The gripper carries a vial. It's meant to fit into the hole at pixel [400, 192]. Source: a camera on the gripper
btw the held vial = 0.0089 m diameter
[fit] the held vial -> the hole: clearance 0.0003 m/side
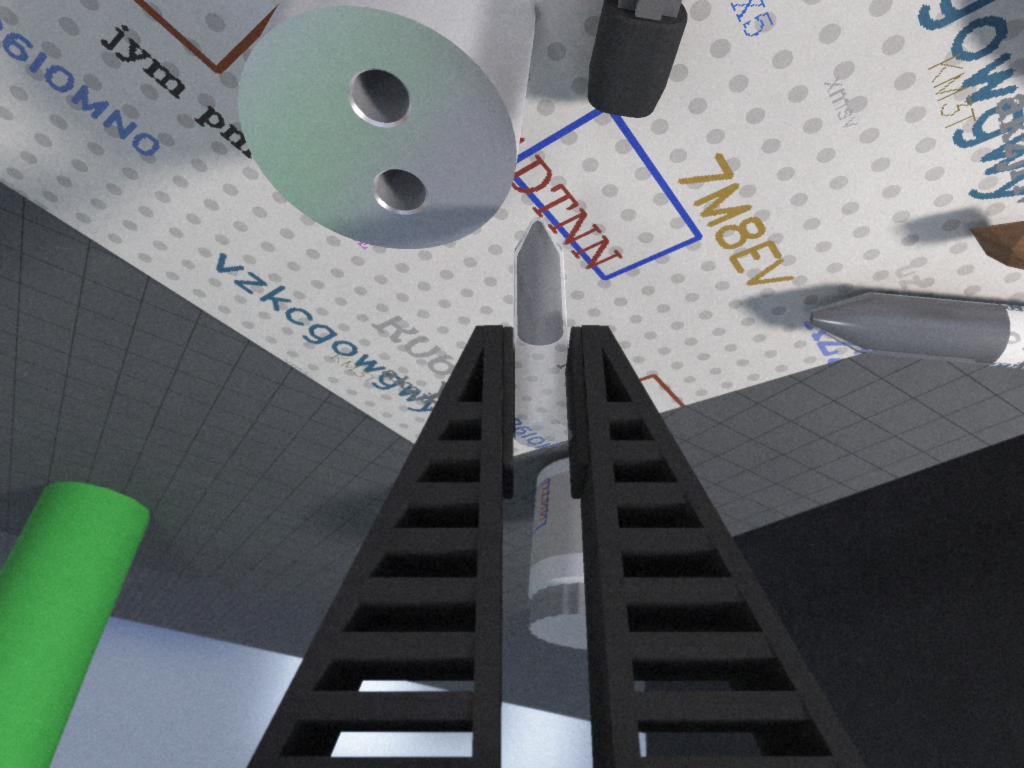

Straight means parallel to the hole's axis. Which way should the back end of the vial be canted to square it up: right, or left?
It should be canted left.
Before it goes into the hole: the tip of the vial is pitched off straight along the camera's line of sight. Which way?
Toward the lens
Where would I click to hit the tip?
[537, 221]
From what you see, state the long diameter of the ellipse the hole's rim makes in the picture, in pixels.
52 px
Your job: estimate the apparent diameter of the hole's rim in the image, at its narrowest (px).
39 px
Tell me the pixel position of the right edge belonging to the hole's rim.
[425, 198]
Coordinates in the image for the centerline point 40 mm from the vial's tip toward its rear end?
[542, 414]
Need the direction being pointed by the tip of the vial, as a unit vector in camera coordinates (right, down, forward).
[0.00, -0.86, 0.51]
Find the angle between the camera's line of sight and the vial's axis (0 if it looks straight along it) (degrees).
46°
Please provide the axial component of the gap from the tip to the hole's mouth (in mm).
4.6 mm
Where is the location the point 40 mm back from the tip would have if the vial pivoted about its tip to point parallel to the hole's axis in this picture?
[519, 403]
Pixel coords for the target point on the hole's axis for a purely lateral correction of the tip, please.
[395, 208]
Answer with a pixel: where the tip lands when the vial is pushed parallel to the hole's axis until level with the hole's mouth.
[539, 204]
